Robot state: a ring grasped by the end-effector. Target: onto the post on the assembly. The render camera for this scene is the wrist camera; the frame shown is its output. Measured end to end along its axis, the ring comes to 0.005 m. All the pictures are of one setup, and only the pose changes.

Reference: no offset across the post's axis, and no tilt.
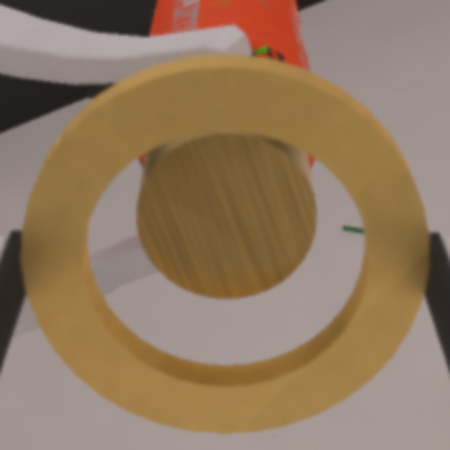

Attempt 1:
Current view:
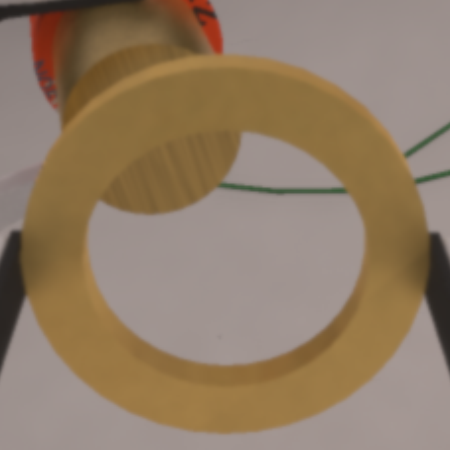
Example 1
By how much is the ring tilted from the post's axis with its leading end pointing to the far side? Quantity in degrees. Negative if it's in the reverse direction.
4

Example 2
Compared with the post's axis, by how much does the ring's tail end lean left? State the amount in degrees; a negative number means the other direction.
9

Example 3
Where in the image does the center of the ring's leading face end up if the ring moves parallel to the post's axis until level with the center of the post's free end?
(207,194)

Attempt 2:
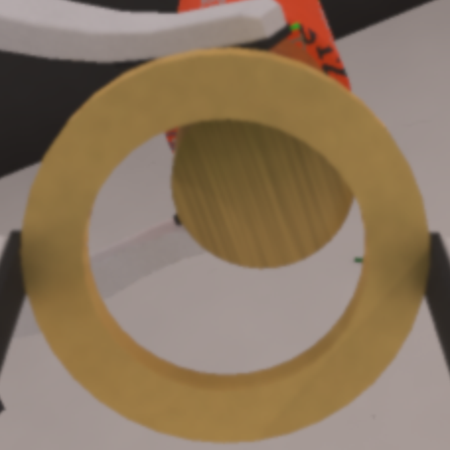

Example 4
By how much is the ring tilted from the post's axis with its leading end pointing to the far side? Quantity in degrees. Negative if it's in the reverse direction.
5

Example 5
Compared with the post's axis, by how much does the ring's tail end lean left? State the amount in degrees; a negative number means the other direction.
0

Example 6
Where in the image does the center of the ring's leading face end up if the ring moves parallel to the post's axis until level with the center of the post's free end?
(226,227)

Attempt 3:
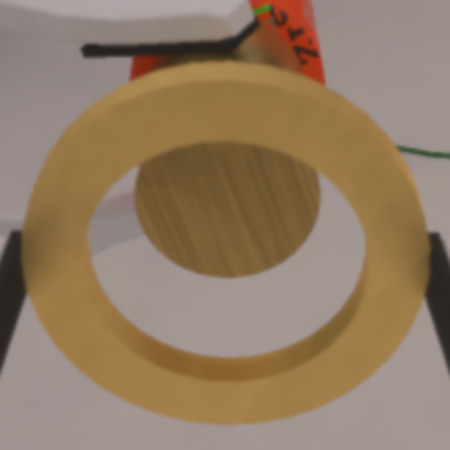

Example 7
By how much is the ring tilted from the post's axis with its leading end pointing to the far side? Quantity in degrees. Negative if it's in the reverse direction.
0

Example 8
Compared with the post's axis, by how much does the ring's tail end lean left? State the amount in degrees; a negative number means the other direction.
2

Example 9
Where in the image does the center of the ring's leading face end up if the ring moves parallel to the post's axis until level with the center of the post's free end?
(227,221)

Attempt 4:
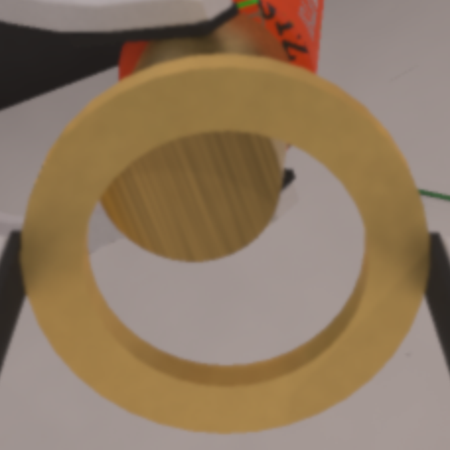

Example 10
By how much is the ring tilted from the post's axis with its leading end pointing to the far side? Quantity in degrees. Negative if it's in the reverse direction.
4

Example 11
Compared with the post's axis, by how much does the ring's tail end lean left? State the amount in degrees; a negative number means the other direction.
-5

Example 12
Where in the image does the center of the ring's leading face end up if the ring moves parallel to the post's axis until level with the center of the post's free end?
(230,230)

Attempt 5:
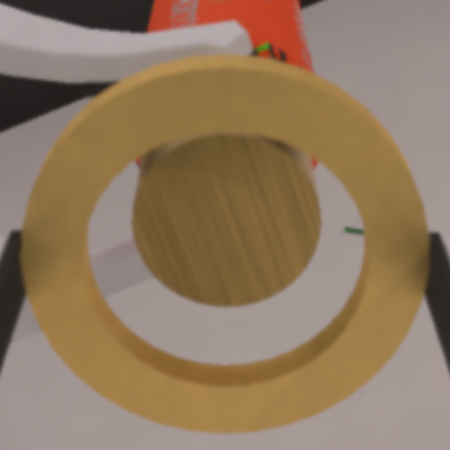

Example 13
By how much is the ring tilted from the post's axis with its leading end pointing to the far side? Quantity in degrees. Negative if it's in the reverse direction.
0

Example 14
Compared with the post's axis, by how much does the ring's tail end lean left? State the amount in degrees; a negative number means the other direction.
0

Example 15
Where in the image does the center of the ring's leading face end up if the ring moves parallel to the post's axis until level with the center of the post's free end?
(226,240)
